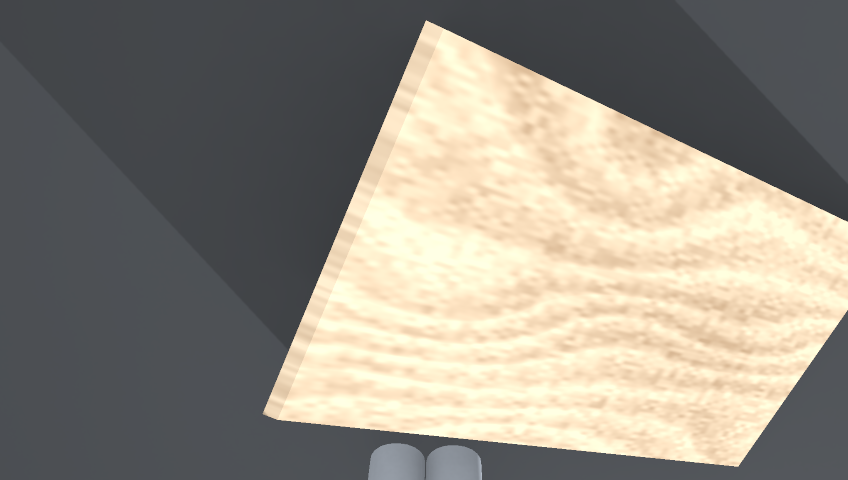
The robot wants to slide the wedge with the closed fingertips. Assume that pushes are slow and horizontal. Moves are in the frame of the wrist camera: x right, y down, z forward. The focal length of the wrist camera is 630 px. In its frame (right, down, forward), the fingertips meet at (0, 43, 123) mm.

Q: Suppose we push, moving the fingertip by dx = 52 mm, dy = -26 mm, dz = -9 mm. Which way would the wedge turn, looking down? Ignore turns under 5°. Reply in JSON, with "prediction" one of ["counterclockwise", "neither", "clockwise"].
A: {"prediction": "counterclockwise"}
